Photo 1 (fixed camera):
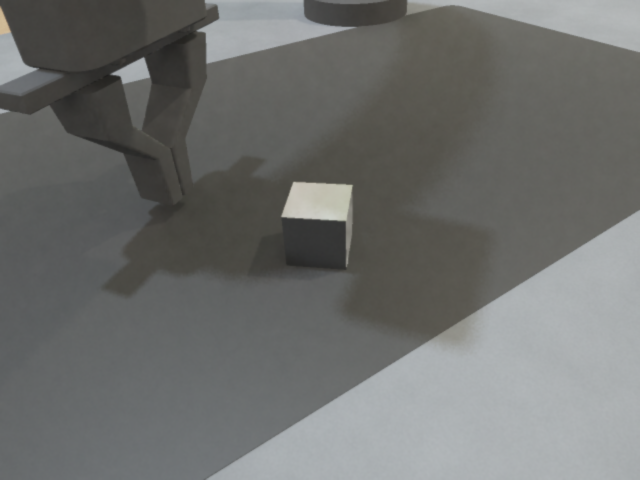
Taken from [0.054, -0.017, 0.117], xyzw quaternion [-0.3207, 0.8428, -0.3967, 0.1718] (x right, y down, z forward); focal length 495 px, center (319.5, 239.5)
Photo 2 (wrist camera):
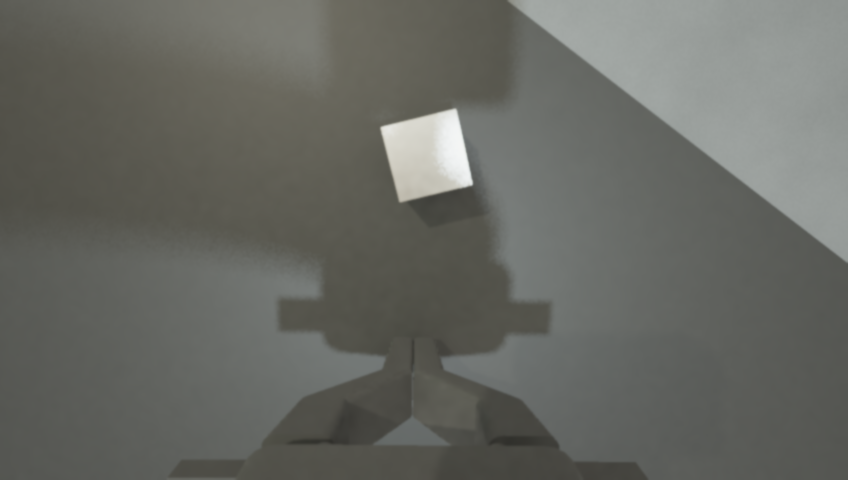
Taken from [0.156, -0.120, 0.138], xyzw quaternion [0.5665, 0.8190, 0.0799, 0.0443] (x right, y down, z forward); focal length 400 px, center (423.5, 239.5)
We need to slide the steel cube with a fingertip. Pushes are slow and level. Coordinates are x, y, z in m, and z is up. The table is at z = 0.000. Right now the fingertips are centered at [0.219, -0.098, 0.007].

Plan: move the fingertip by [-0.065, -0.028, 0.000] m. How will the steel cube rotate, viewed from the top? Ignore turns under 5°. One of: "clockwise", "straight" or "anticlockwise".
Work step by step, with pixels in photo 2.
The push goes from [413, 359] to [401, 154].
In photo 2, it goes mostly up.
The center of mass is at [426, 157].
The push's line passes left of the center of mass.
Pushing up, left of the center of mass, turns it clockwise.
Answer: clockwise
